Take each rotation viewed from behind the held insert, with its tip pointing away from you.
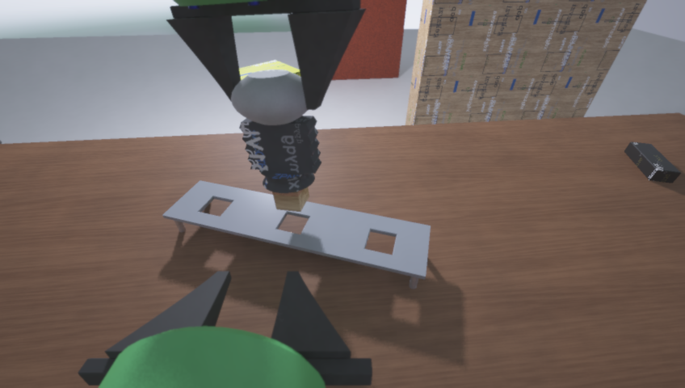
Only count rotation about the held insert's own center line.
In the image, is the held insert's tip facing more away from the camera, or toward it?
Away

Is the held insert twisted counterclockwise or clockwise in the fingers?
Counterclockwise
